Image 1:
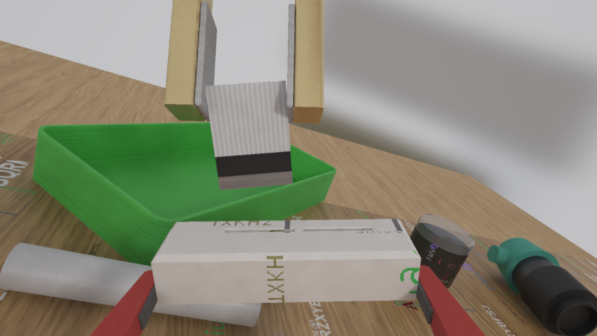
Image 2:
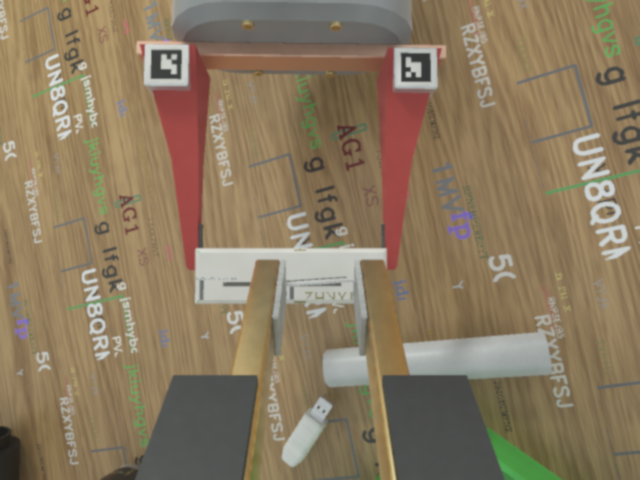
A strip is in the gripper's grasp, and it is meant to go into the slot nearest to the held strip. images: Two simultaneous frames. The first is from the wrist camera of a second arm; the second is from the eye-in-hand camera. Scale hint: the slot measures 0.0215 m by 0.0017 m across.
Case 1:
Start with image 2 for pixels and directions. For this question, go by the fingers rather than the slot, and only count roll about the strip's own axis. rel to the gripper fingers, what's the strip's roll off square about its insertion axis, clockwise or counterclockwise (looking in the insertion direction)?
counterclockwise
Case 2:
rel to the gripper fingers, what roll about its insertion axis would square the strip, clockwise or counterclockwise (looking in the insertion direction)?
clockwise
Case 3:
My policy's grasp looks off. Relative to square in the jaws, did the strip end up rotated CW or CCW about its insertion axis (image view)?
CCW
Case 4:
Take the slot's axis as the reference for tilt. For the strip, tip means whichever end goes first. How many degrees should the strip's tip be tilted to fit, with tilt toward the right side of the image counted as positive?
3°
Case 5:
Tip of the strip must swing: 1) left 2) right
2
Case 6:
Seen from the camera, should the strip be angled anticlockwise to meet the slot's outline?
No
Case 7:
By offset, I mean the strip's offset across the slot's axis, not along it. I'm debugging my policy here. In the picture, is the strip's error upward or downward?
Upward
